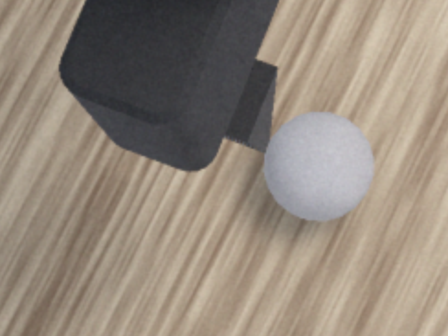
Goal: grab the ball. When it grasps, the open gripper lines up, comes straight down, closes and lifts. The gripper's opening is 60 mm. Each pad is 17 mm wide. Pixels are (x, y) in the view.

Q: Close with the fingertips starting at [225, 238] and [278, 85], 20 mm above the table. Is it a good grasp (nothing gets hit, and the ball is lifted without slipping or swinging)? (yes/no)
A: no
